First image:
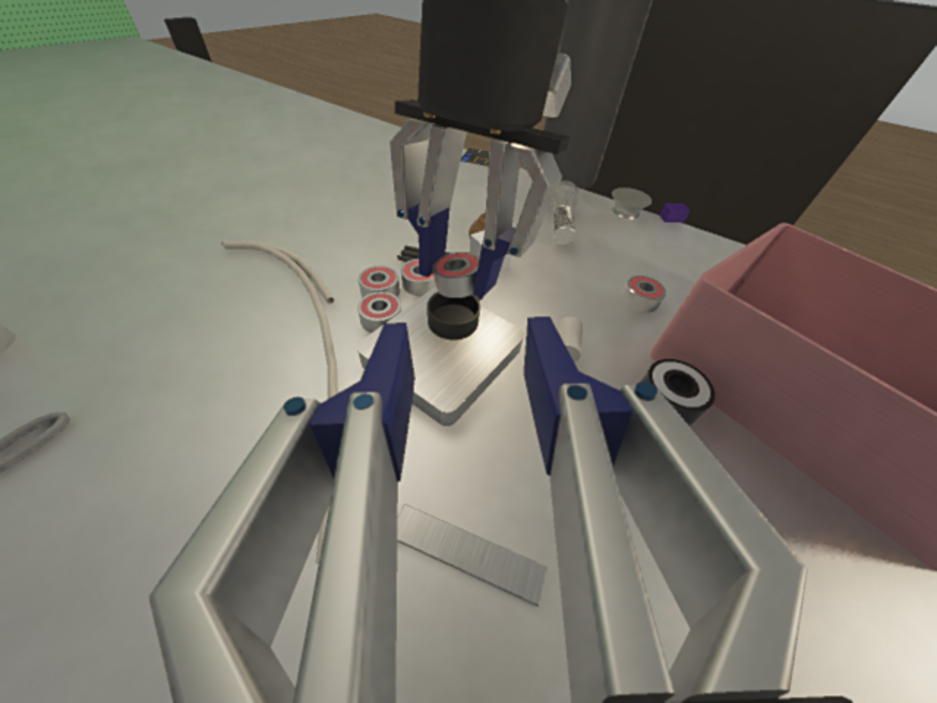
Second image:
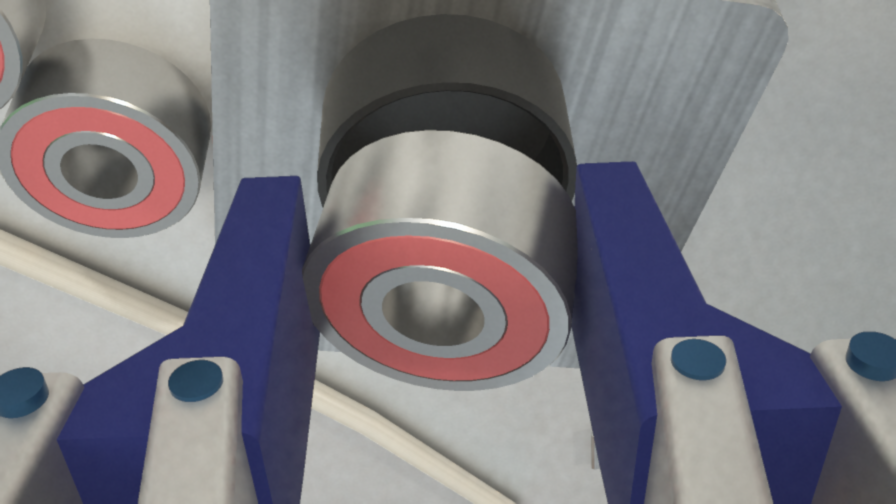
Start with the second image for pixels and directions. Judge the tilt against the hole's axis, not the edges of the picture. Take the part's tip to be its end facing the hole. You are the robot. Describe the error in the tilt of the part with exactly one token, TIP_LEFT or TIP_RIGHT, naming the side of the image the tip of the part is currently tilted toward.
TIP_RIGHT
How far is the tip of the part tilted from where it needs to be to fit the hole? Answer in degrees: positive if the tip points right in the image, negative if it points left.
+12°
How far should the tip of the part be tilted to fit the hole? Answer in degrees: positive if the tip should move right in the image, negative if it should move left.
-12°
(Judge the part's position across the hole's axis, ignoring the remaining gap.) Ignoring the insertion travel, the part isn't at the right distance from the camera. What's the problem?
It's too close to the camera.
